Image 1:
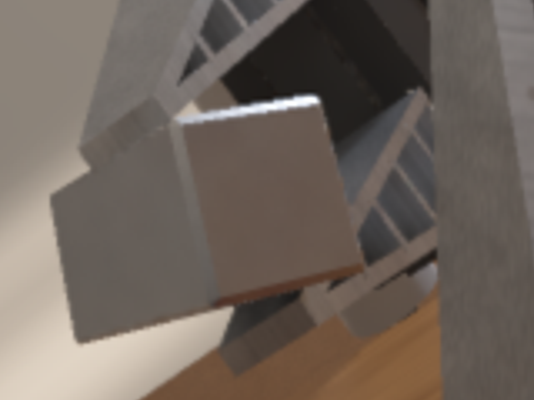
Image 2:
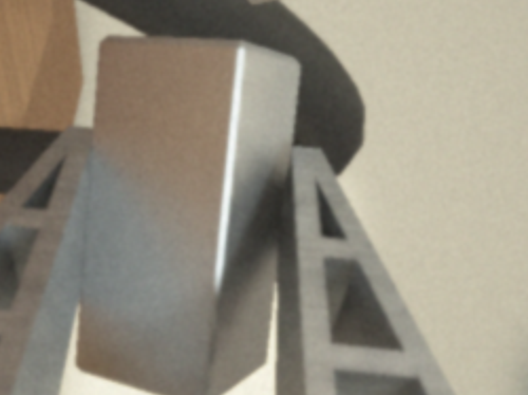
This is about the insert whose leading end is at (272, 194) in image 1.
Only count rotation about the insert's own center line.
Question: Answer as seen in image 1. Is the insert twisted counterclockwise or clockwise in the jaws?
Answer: Clockwise
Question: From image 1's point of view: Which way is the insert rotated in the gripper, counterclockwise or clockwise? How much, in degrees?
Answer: Clockwise, 26°
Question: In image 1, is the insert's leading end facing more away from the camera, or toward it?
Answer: Toward
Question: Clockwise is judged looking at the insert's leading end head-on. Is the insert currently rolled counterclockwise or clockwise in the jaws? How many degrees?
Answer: Clockwise, 26°
